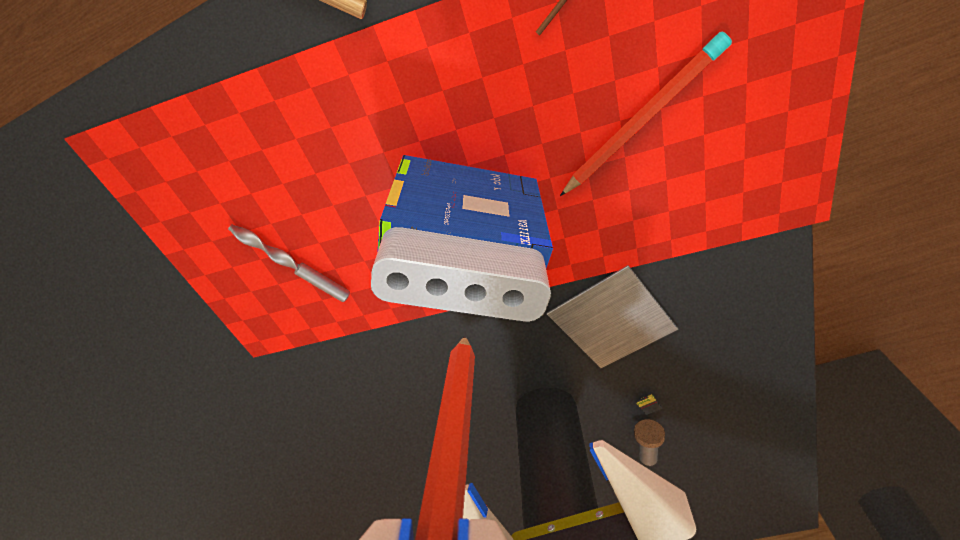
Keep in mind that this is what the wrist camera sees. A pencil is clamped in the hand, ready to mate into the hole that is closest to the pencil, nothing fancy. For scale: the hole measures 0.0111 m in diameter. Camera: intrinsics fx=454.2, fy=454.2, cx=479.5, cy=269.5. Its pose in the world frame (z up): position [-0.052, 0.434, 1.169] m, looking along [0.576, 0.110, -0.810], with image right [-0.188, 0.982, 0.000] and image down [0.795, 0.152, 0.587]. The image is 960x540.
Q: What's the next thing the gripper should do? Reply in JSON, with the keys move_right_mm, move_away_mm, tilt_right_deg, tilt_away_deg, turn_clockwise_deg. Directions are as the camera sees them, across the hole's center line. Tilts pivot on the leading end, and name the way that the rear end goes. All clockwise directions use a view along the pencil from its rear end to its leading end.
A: {"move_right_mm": 4.3, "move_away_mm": 2.1, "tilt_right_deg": 2, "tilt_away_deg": 20, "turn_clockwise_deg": 0}
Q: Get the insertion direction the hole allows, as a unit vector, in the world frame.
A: [0.00, 0.00, -1.00]
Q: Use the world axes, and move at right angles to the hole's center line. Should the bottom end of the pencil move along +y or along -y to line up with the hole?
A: +y
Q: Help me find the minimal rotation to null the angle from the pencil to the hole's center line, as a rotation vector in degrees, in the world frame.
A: [-5, 20, 0]
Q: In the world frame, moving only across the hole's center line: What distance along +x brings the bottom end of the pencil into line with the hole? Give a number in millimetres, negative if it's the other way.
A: 1.4
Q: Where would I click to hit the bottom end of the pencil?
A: [465, 337]
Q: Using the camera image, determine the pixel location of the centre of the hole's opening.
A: [475, 292]
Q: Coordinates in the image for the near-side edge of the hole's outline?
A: [475, 284]
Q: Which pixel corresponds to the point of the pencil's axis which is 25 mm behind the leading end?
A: [461, 363]
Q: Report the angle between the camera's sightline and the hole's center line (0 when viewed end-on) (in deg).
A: 38.8
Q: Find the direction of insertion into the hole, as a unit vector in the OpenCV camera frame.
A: [0.00, -0.59, 0.81]
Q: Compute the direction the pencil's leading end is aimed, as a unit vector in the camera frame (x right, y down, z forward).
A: [0.02, -0.27, 0.96]
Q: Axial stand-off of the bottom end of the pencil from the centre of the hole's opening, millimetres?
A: 33.7 mm
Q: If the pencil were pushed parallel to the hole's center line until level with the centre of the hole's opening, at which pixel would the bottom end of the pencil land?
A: [466, 289]
